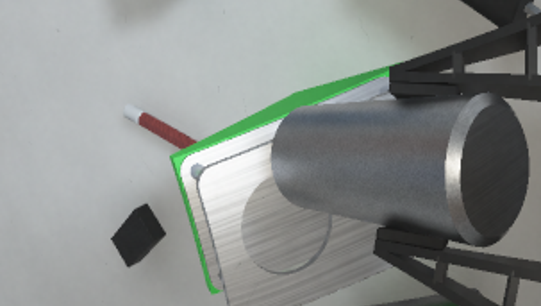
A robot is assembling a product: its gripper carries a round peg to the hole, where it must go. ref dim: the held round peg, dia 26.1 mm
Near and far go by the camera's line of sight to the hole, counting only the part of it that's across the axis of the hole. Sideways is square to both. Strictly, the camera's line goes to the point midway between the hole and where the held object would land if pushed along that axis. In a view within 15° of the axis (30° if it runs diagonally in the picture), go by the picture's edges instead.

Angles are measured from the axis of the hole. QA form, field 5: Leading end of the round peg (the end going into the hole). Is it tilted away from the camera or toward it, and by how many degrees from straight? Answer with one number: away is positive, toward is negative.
-12°

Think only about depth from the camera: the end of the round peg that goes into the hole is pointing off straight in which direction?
Toward the camera

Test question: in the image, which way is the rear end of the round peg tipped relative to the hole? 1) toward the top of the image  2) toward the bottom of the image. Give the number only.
1

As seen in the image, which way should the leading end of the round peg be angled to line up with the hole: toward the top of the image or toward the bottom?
top

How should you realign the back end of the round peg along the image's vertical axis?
Tilt it down

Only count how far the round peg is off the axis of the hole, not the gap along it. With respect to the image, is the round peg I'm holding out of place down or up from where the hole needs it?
up

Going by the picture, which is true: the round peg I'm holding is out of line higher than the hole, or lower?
higher
